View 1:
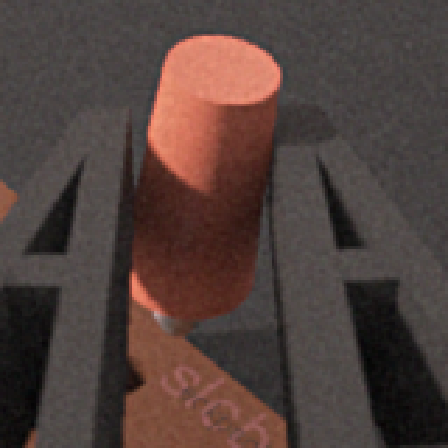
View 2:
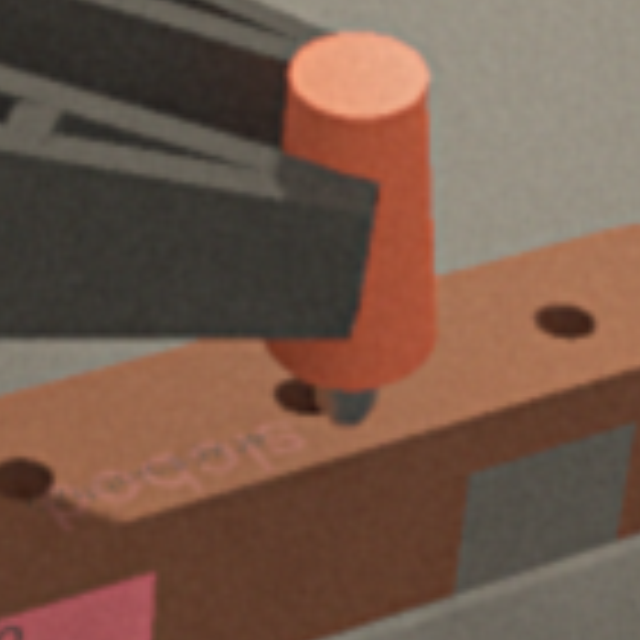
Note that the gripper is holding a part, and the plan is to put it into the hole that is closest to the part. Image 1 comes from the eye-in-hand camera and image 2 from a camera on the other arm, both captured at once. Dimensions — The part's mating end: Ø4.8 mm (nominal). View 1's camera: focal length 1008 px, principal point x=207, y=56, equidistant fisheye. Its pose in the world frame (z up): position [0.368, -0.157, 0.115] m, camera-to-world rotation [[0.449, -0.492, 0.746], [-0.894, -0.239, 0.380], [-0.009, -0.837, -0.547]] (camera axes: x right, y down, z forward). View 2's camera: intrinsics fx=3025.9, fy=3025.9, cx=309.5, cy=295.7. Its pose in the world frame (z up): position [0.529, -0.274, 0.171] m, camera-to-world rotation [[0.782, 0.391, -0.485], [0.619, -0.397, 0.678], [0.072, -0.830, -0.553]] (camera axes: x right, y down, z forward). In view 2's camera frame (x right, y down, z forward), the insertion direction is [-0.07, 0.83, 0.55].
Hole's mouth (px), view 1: x=122, y=374
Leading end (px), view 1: x=176, y=326
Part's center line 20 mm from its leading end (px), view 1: x=203, y=178
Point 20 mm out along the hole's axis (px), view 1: x=107, y=227
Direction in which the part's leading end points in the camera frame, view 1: [-0.14, 0.82, 0.56]
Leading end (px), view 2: x=346, y=415
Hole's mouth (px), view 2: x=306, y=396
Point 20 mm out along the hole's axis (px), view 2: x=325, y=172
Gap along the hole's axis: 3 mm
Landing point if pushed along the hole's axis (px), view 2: x=343, y=445
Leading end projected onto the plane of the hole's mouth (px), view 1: x=177, y=344
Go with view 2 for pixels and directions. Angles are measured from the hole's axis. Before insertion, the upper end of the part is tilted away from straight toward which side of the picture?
Left
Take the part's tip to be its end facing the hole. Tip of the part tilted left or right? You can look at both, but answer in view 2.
Right
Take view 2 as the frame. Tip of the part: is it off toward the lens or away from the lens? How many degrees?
Away from the lens, 8.1°
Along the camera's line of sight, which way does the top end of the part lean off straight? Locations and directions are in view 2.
Toward the camera
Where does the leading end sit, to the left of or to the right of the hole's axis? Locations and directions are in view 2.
Right
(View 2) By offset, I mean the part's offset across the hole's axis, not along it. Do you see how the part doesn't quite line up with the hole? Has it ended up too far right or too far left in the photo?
It's ended up too far right.
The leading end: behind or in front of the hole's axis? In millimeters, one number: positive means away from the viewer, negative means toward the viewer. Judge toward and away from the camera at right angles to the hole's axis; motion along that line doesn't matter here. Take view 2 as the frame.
-6
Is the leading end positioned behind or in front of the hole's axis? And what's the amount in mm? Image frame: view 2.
6 mm in front
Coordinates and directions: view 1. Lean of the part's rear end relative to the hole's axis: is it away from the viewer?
No
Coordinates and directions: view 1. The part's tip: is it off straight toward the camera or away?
Away, by 2.2°.
